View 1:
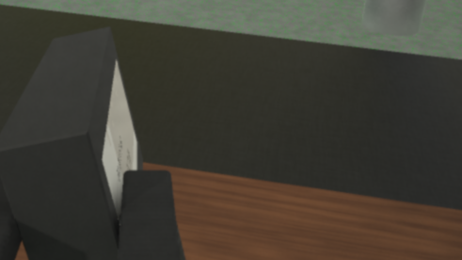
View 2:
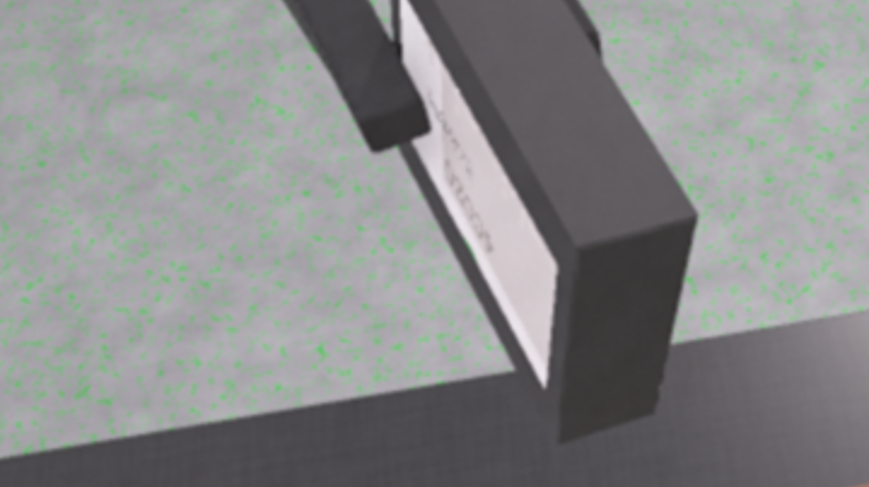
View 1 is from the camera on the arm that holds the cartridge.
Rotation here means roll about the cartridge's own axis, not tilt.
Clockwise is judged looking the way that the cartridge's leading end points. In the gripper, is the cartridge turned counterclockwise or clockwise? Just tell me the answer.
counterclockwise
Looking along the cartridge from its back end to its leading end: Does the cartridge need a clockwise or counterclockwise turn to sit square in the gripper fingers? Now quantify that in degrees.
clockwise, 12.4°
